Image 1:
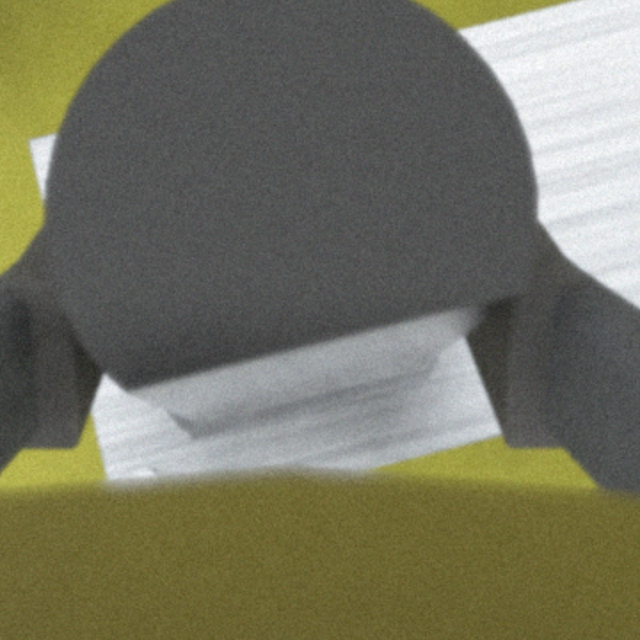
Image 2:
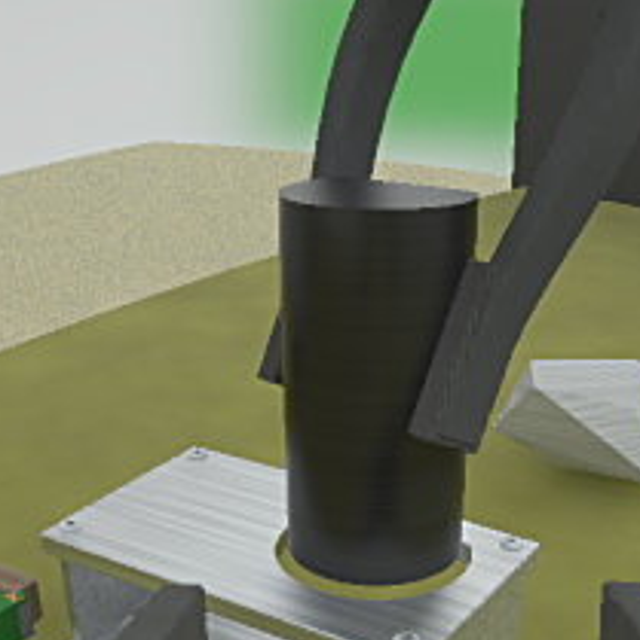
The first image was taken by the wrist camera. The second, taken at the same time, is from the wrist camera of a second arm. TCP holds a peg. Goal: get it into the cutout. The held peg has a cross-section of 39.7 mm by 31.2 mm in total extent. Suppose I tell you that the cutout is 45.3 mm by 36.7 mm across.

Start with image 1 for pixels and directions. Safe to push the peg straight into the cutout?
Yes. It's lined up and straight, so slide it straight in.

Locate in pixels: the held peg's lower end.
(290, 320)

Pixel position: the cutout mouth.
(288, 316)

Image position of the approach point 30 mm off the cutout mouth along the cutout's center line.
(285, 289)

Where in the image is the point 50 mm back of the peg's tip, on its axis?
(289, 266)

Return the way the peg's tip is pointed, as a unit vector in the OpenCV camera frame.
[0.03, 0.11, 0.99]

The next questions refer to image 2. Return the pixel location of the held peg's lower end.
(374, 542)

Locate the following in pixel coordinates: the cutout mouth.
(373, 548)

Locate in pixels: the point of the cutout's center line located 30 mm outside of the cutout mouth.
(376, 428)

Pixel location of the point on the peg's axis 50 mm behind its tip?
(377, 334)

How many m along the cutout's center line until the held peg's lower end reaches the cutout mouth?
0.001 m

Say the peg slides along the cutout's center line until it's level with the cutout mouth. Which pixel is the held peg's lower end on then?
(374, 547)

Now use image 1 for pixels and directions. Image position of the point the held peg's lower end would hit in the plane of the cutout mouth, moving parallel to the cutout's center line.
(290, 321)
